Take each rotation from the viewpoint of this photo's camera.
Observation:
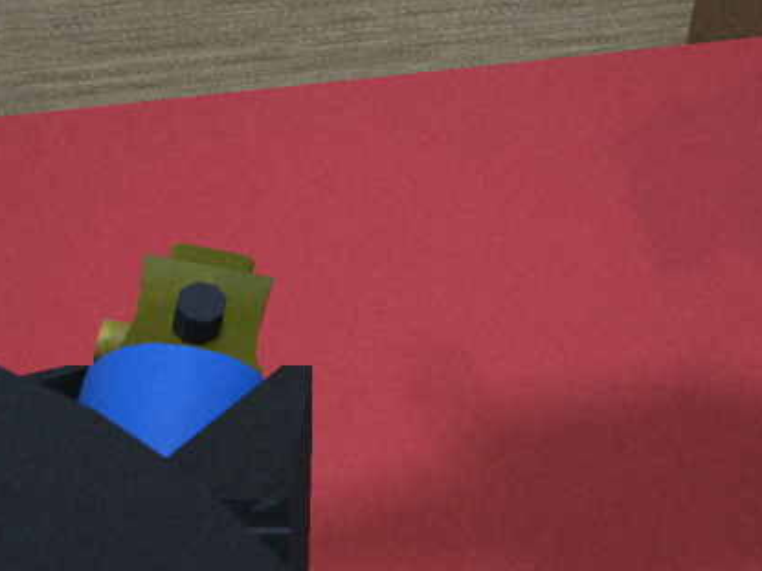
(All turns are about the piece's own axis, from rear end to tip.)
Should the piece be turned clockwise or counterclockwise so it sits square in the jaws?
Counterclockwise
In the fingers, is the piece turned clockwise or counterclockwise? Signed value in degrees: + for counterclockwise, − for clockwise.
-16
